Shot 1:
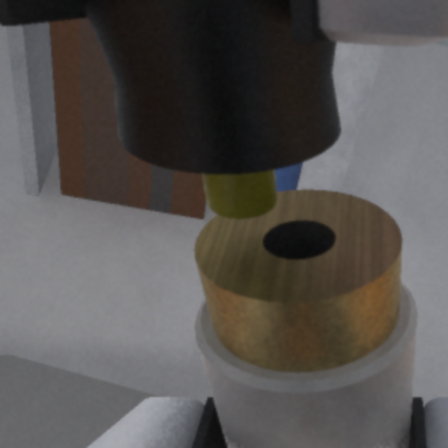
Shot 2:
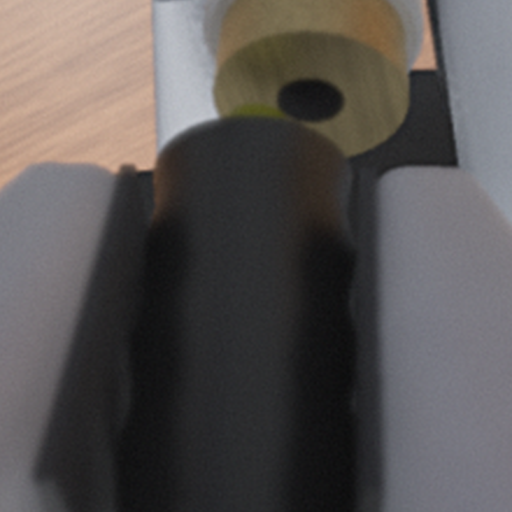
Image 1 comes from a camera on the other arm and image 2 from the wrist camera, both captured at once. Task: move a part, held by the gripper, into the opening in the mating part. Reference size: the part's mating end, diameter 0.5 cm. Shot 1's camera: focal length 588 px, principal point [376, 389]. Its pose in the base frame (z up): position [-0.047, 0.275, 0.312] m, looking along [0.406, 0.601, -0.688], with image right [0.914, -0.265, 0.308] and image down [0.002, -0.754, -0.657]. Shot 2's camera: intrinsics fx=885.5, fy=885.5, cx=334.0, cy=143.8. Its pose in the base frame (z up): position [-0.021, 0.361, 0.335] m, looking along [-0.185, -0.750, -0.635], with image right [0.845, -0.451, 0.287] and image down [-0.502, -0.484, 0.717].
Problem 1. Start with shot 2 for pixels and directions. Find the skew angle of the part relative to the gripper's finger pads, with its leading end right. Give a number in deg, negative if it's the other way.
-2

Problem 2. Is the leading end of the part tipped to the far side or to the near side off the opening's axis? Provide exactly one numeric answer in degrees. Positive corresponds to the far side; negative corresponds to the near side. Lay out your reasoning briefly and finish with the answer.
Leading end at [256, 124]
20 mm back along its center line: [244, 365]
If it were straight, that would be at [233, 368]
The difference has a component of 4.0 px to the near side
At about 6.66 px/mm, that's 4.0 / 6.66 = 0.6 mm
Its back end leans asin(0.6 / 20) = 2° that way, so its leading end points to the far side
Final answer: 2

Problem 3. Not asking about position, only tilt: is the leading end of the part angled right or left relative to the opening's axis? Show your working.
Leading end at [256, 124]
20 mm back along its center line: [244, 365]
If it were straight, that would be at [233, 368]
The difference has a component of 11.1 px right
At about 15.99 px/mm, that's 11.1 / 15.99 = 0.7 mm
Its back end leans asin(0.7 / 20) = 2° that way, so its leading end points left
Final answer: Left

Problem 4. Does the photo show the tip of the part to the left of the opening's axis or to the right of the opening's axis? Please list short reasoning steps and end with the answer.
Leading end at [256, 124], opening at [310, 101]
Gap along the axis ≈ 2.5 mm
Pushed straight in, it lands at [258, 99]
Its miss has a component of 52.1 px left
Scale that way ≈ 12.72 px/mm
Offset = 52.1 / 12.72 = 4.1 mm
Final answer: Left

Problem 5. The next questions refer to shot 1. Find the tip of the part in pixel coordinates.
[242, 202]

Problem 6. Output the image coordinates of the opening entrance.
[299, 239]

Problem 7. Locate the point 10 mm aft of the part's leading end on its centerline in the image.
[223, 50]

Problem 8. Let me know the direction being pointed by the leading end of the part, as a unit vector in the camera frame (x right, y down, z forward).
[-0.04, 0.71, 0.71]

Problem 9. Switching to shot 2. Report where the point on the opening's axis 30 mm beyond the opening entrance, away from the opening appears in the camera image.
[293, 493]

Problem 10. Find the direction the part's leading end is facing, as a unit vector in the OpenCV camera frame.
[-0.02, -0.77, 0.64]

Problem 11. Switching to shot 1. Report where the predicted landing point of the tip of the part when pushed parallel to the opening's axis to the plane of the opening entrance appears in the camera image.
[248, 232]
